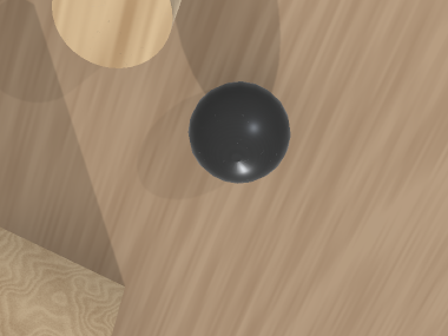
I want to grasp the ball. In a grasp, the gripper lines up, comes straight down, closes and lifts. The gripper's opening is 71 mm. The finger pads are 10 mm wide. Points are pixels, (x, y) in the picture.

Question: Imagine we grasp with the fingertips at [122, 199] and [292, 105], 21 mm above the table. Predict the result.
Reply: It's held firmly, and lifts cleanly.
